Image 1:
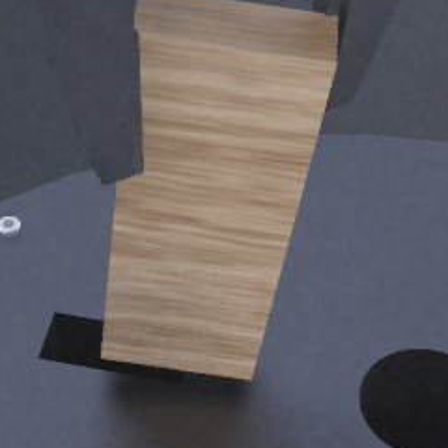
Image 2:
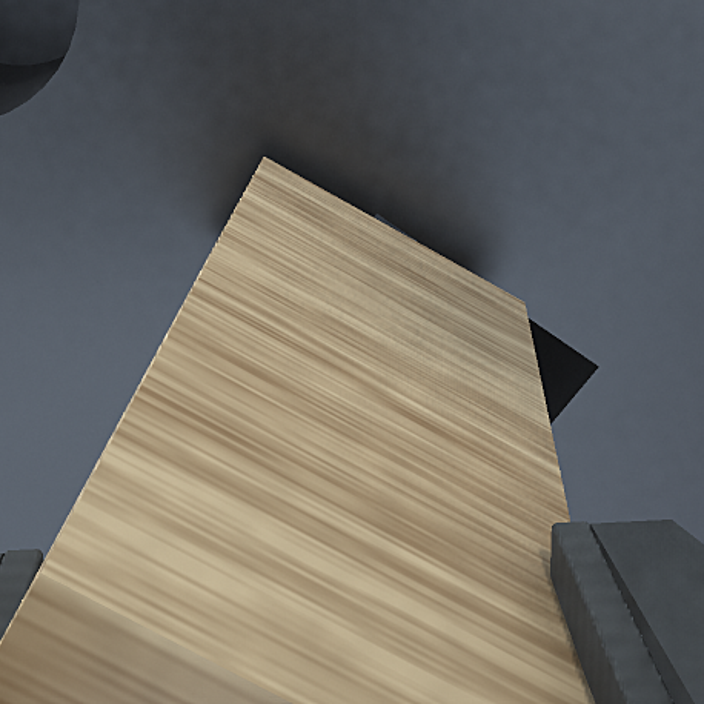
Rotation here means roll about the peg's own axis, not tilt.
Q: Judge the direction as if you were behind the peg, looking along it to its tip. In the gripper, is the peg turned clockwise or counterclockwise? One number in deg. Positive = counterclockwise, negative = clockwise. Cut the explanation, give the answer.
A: -31
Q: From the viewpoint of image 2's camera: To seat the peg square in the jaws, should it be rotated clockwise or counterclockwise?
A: Counterclockwise
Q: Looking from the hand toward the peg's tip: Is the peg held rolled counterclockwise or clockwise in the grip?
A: Clockwise
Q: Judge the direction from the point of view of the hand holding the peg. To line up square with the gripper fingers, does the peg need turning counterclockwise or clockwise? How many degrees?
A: Counterclockwise, 31 degrees
